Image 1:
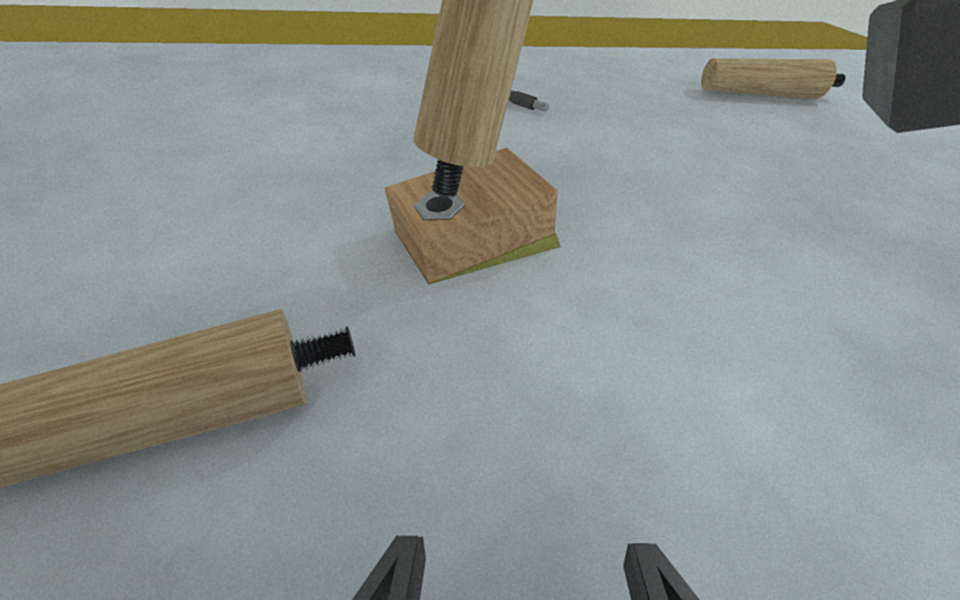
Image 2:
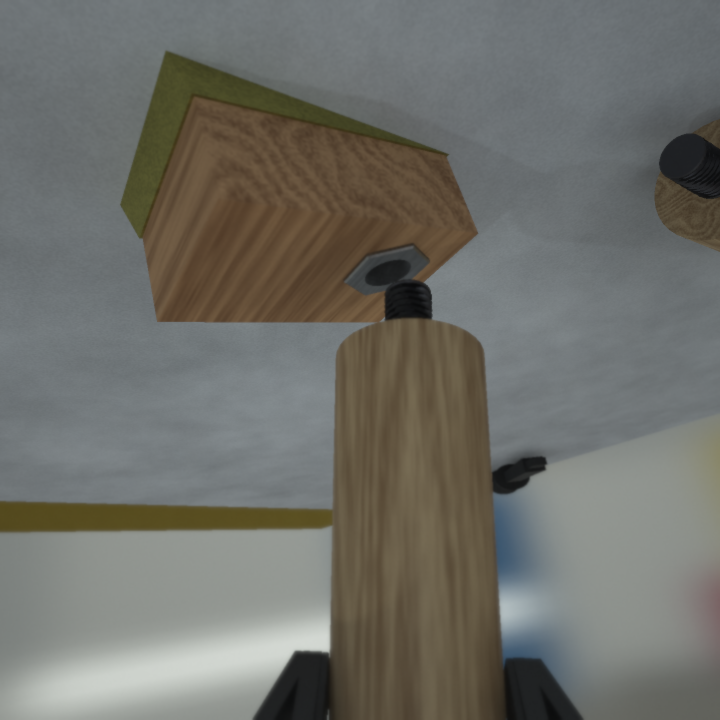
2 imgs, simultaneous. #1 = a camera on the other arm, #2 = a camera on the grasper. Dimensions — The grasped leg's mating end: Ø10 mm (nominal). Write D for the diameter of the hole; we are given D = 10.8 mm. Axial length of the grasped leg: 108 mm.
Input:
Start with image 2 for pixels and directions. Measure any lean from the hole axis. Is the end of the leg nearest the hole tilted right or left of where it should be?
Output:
right
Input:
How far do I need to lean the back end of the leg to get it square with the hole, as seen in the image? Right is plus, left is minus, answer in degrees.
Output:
14°
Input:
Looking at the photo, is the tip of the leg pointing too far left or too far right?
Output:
It's pointing too far right.
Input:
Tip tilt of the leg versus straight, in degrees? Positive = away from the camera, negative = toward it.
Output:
+15°
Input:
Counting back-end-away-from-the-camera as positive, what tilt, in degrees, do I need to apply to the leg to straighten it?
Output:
15 degrees
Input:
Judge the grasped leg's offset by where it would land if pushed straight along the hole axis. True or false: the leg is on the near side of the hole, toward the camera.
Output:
True
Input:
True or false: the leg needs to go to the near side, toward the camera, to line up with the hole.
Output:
False
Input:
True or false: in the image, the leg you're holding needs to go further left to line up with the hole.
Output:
True
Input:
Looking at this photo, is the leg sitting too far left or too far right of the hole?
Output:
It's sitting too far right.
